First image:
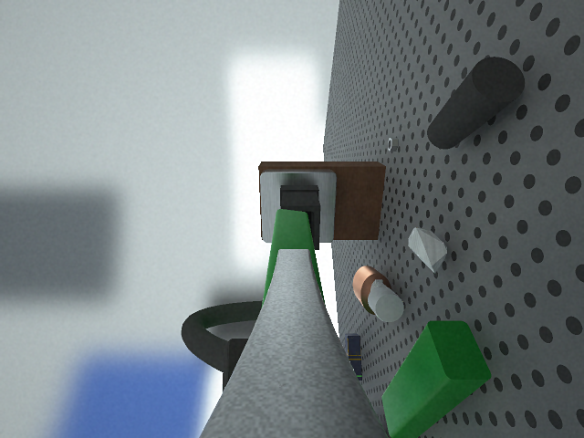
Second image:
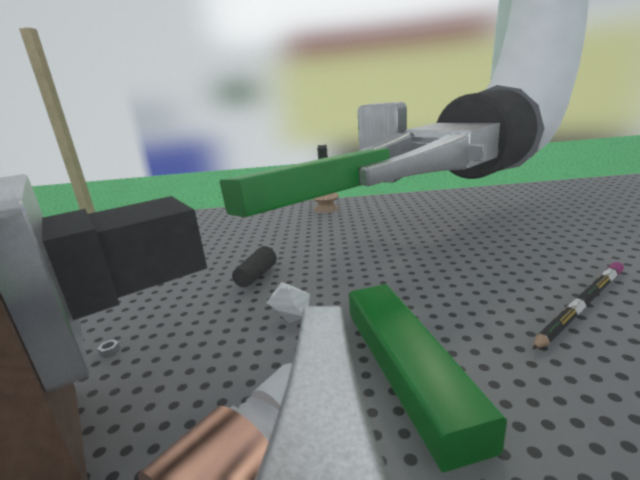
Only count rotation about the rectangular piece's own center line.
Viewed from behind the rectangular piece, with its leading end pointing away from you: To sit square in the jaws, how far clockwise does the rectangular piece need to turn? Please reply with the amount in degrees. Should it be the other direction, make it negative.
-7
